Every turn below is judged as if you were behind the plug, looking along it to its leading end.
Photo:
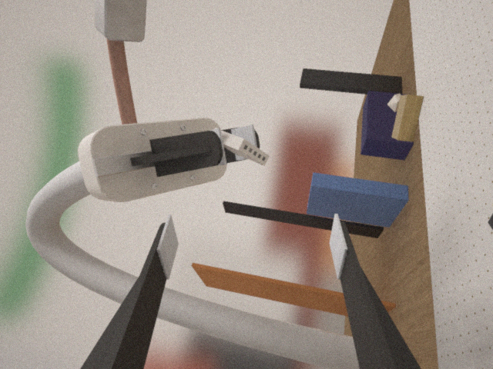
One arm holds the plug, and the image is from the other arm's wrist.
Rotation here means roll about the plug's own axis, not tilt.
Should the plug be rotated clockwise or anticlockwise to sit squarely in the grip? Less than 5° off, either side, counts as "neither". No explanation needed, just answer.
Clockwise
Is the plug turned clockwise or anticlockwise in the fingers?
Anticlockwise
